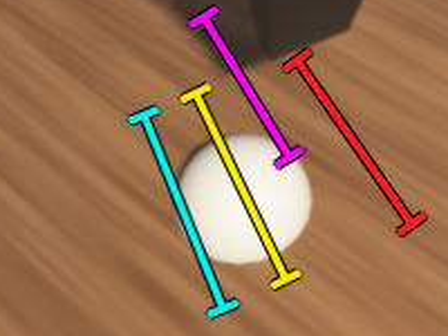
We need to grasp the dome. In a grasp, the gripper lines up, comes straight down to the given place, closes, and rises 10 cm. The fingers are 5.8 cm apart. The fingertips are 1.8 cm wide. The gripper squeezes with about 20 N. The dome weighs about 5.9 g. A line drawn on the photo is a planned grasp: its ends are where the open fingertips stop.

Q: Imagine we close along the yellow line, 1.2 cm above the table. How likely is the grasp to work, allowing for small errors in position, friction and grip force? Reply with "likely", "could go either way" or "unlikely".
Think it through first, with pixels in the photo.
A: Open fingertips: (195, 93) and (285, 279)
Way in: clear.
The fingers overlap it by 0.5 cm from their tips.
They meet a corner or a slope.
That's too steep for friction to hold.
Answer: unlikely
